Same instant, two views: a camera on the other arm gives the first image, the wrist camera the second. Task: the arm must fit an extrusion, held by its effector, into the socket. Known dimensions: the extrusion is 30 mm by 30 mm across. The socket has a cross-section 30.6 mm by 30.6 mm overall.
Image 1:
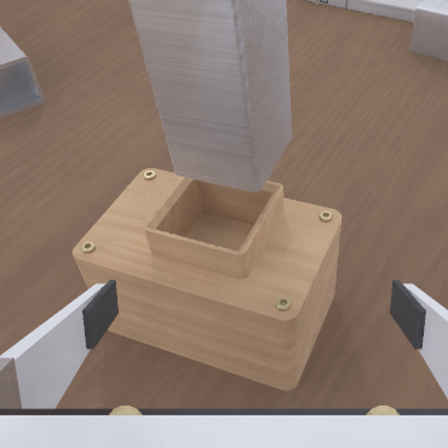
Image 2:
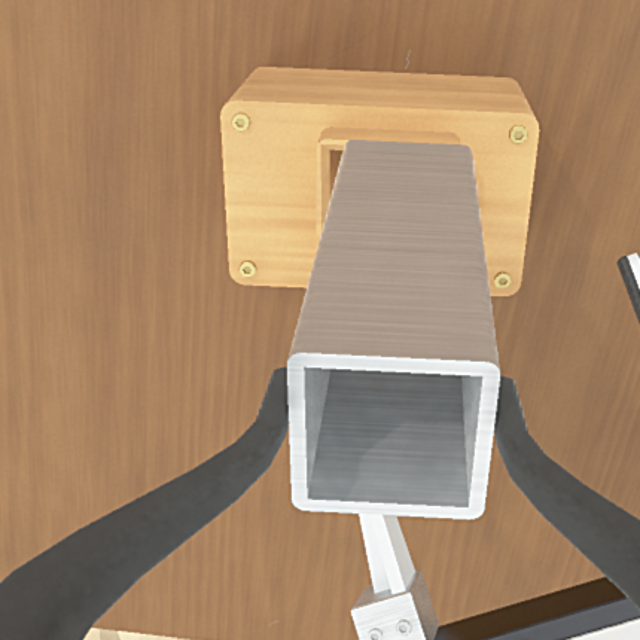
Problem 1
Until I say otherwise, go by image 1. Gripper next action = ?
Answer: Tilt the extrusion's rear end 2 degrees to the right and 3 degrees further from the camera, pivoting on its tip. Move the extrusion 8.5 mm to the left and 5.4 mm nearer to the camera. Then guide it straight in.

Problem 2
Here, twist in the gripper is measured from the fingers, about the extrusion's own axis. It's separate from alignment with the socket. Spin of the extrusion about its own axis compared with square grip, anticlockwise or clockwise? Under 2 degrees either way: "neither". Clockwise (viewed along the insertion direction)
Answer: neither

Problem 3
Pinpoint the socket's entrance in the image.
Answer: [215, 206]

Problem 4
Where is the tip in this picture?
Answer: [234, 153]

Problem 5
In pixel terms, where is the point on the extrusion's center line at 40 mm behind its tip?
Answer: [216, 30]

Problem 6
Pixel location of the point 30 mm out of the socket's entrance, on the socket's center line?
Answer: [203, 128]

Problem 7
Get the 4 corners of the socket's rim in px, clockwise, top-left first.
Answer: [195, 170], [273, 188], [237, 247], [153, 224]

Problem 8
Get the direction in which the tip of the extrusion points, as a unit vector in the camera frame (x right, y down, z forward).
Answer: [0.09, 0.60, 0.79]

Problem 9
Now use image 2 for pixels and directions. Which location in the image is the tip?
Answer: [405, 202]

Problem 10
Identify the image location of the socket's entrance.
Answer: [387, 211]

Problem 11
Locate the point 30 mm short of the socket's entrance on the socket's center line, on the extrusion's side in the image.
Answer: [383, 258]

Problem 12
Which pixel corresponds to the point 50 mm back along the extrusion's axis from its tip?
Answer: [399, 309]

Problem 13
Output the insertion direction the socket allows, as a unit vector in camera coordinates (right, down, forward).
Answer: [0.02, -0.45, 0.89]

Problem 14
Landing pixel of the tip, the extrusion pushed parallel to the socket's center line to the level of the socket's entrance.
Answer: [406, 179]

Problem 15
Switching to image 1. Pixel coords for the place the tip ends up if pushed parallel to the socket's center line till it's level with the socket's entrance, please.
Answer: [238, 193]
